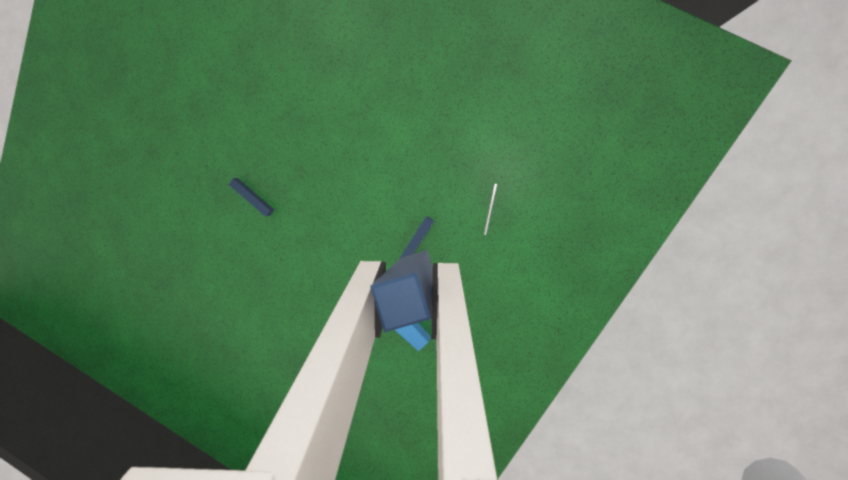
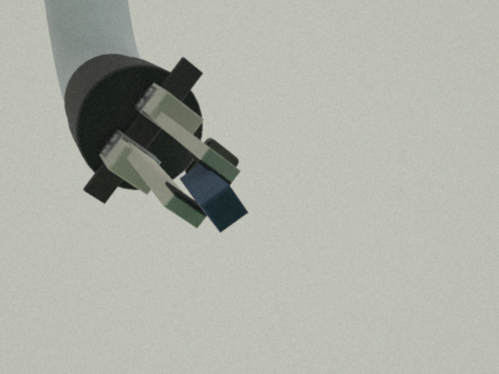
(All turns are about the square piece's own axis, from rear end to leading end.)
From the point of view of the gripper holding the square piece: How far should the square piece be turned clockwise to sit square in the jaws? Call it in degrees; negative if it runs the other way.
18.3

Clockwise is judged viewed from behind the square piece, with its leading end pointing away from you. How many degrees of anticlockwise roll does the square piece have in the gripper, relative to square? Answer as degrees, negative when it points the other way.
18.3

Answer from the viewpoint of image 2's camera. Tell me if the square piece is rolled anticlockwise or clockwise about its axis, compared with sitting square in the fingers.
clockwise

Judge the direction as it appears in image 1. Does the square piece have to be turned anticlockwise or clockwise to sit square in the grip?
clockwise
